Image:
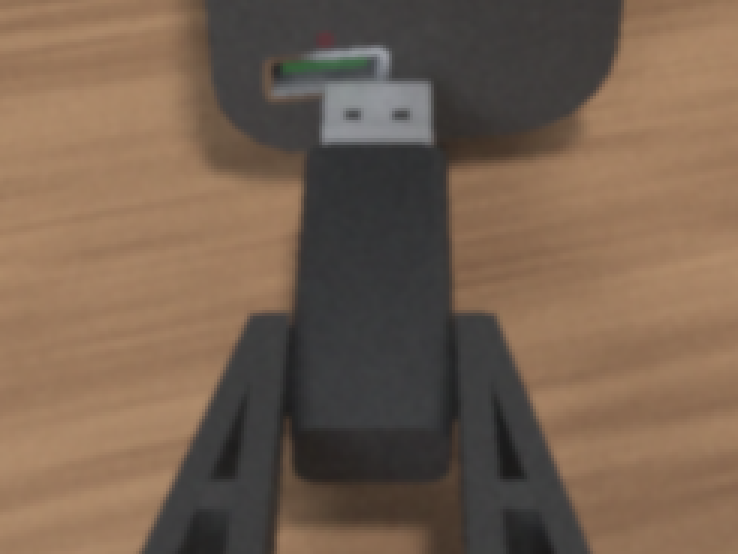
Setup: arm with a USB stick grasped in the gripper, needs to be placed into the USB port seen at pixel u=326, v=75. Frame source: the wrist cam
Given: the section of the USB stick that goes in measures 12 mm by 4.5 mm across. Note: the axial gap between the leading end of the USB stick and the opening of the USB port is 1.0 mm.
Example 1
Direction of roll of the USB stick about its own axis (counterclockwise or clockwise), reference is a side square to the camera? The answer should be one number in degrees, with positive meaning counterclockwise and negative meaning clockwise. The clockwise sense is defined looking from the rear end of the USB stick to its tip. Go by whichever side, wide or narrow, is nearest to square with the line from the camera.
1
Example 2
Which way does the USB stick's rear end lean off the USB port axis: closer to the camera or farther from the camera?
Closer
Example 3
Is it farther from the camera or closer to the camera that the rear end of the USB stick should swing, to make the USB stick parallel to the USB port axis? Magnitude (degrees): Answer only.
2° farther
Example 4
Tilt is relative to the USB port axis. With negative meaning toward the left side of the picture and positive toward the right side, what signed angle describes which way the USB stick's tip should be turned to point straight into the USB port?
-8°
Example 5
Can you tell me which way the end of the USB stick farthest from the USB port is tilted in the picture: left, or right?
Left
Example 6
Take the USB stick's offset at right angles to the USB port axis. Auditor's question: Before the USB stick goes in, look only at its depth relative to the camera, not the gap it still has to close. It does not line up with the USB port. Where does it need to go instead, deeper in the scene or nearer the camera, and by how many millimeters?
Nearer the camera, 4 mm
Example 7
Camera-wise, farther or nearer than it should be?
Farther
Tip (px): (378, 97)
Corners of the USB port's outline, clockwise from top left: (271, 63), (380, 54), (380, 87), (272, 96)
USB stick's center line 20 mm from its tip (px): (375, 221)
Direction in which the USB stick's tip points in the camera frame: [0.00, -0.53, 0.85]
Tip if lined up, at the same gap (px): (327, 81)
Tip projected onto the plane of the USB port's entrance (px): (376, 91)
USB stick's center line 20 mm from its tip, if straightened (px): (402, 222)
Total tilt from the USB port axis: 8°
